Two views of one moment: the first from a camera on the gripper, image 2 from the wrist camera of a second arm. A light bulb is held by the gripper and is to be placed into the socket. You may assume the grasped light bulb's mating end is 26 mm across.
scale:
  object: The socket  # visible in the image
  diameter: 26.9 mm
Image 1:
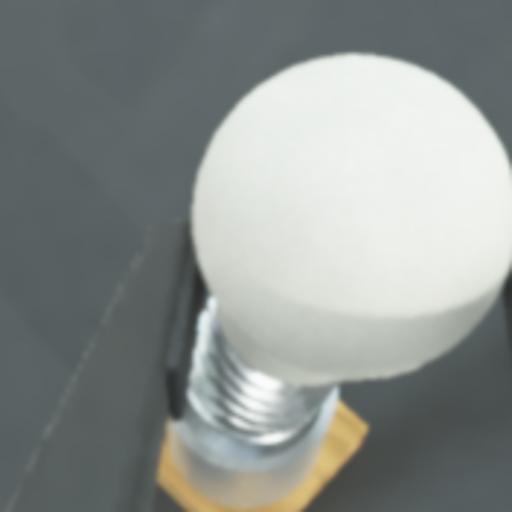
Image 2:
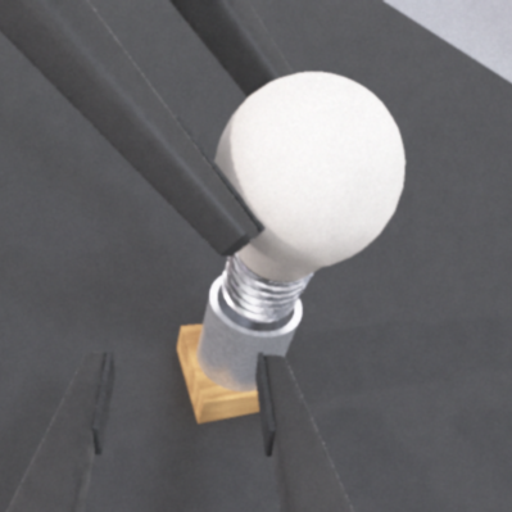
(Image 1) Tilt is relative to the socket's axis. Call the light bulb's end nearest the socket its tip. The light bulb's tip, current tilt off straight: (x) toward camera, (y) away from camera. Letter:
x
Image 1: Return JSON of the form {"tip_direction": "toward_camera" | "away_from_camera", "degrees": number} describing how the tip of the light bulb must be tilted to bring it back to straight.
{"tip_direction": "away_from_camera", "degrees": 8}
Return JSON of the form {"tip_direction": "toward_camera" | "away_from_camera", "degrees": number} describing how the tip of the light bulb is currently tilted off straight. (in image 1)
{"tip_direction": "toward_camera", "degrees": 8}
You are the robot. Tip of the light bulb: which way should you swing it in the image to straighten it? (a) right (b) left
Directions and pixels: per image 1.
a
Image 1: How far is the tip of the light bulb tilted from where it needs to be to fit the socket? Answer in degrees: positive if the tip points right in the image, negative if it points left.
-13°
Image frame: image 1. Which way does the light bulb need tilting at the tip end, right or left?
Right
